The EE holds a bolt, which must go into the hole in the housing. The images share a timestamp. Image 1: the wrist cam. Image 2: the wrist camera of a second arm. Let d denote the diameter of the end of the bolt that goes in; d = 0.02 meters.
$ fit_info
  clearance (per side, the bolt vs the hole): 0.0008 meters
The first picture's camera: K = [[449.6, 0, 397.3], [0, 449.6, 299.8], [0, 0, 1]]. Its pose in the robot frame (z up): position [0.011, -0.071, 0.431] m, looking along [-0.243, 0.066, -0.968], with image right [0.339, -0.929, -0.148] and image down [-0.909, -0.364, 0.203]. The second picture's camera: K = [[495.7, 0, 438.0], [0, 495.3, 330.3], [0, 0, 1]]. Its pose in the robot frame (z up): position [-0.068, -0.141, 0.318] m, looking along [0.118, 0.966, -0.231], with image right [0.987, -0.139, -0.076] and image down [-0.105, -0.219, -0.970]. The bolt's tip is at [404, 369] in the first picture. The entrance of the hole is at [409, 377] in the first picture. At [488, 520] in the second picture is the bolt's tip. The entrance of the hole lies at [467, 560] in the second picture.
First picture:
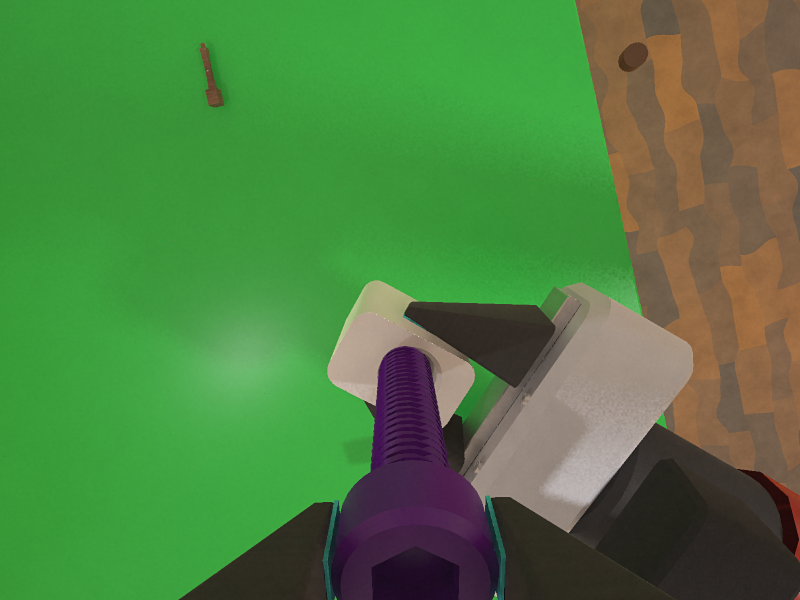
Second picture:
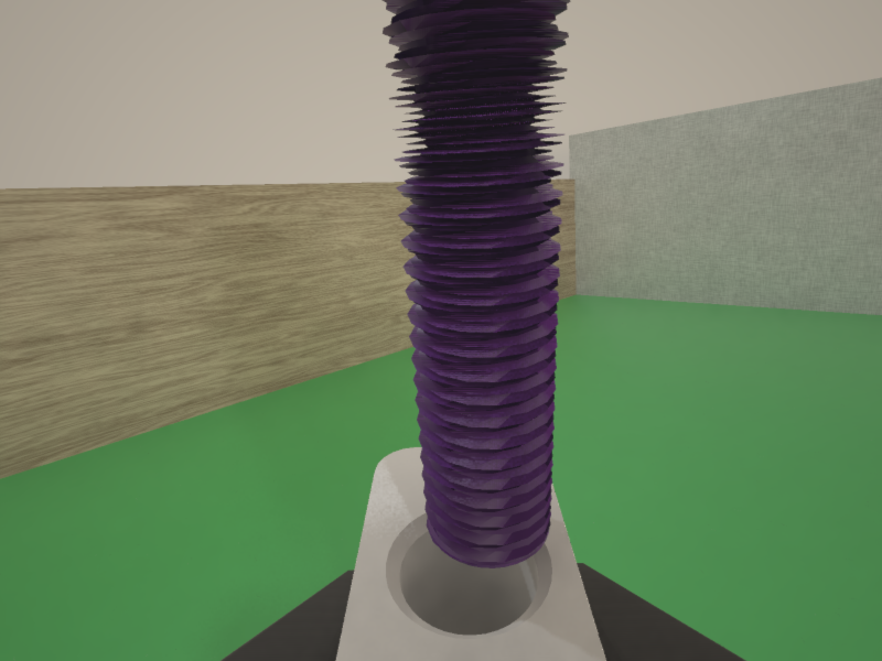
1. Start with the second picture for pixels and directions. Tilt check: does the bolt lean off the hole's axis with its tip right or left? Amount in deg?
0°
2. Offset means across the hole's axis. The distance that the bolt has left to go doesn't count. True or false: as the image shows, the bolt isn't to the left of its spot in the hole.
True
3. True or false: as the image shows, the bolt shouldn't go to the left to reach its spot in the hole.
False
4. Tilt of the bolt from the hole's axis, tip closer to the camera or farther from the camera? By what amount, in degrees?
farther, 1°
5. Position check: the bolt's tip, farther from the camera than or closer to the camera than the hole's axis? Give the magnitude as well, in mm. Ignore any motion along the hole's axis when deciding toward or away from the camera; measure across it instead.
farther, 4.3 mm
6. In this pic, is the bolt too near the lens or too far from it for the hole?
Too far
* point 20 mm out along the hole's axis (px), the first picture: [410, 401]
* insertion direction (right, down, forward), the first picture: [0.01, -0.26, 0.97]
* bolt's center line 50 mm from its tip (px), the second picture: [479, 201]
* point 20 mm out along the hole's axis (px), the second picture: [463, 453]
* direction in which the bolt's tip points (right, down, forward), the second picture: [0.06, 0.92, 0.39]
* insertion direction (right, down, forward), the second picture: [0.05, 0.93, 0.37]
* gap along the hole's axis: 3.9 mm
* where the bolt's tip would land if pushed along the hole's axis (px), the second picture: [488, 539]
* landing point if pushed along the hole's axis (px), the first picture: [404, 365]
